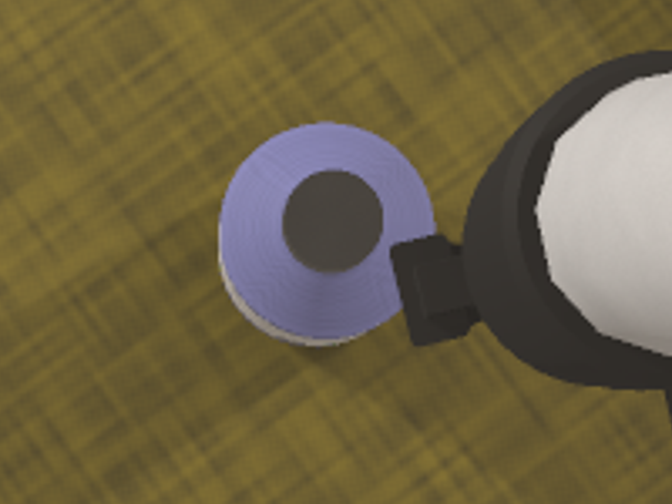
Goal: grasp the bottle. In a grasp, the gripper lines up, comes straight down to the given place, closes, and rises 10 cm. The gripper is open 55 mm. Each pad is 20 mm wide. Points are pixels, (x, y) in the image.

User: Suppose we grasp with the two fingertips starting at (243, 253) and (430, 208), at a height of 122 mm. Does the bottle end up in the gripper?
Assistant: Yes
